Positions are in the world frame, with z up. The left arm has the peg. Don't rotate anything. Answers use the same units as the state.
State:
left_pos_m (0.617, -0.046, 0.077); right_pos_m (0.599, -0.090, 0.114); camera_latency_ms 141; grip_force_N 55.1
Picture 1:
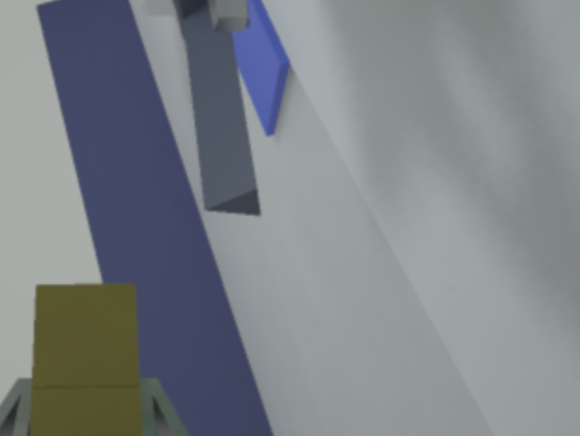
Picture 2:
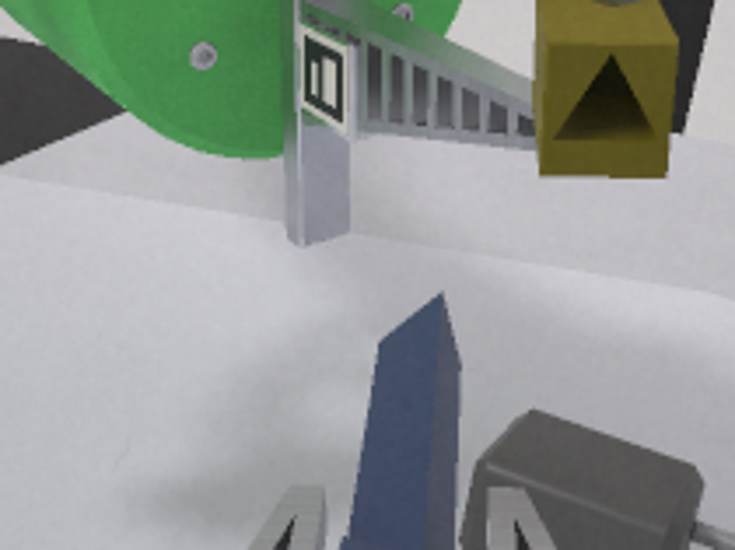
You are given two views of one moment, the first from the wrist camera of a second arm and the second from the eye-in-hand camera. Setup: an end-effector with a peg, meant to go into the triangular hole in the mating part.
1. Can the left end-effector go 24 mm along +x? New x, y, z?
(0.641, -0.046, 0.077)
